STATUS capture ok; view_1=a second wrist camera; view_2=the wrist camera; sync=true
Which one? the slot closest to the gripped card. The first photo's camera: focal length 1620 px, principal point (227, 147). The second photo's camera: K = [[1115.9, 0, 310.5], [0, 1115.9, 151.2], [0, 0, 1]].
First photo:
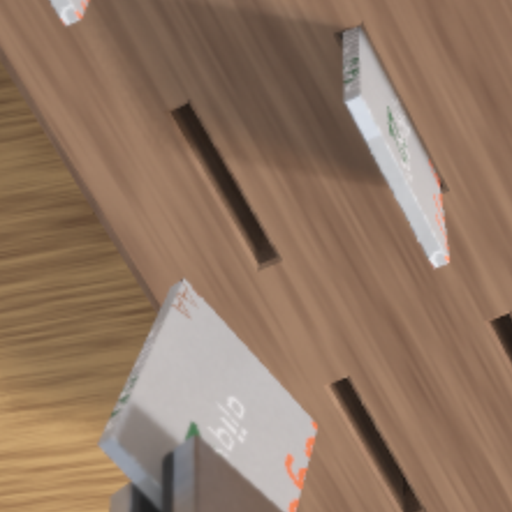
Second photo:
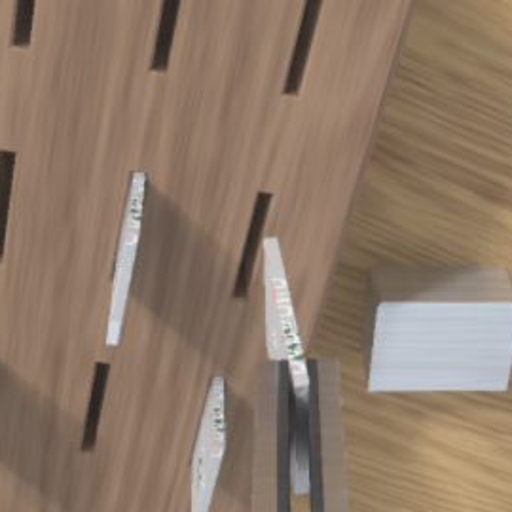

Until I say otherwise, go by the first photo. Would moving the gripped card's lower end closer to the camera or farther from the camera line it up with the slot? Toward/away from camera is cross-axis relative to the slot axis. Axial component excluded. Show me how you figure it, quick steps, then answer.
The first photo: leading end at (245, 356), slot at (224, 187)
The second photo: leading end at (271, 292), slot at (252, 248)
Let g be the gap along the axis, d the offset away from the first photo's camera, and s the offset to the right in the first photo
s ≈ 4.8 mm
In the first photo it looks 19.1 mm out along the axis: 0.46 g + 0.89 d - 0.02 s = 19.1
In the second photo it looks 7.5 mm out along the axis: 0.57 g - 0.56 d - 0.6 s = 7.5
Solving: g = 26.1 mm, d = 8.1 mm
Final answer: closer
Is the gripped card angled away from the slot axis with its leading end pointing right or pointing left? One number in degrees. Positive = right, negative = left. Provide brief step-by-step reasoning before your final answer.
Leading end at (245, 356)
10 mm back along its center line: (228, 403)
If it were straight, that would be at (241, 405)
The difference has a component of 12.5 px left
At about 9.08 px/mm, that's 12.5 / 9.08 = 1.4 mm
Its rear end leans asin(1.4 / 10) = 8° that way, so its leading end points right
Final answer: 8
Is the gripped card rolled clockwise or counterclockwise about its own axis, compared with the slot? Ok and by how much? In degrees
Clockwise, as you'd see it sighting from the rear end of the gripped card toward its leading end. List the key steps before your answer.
Across its leading end, its midline runs from (177, 281) to (311, 428)
Matched to the slot, that would run from (198, 271) to (291, 438)
So it's rolled about 14° counterclockwise
Final answer: 14° counterclockwise
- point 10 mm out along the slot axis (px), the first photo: (219, 224)
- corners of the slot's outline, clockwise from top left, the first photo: (169, 113), (188, 104), (277, 258), (258, 266)
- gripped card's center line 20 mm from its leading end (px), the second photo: (289, 380)
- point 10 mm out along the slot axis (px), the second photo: (254, 279)
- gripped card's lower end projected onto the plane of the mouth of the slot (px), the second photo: (264, 207)
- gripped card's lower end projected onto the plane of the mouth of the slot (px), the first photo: (255, 246)
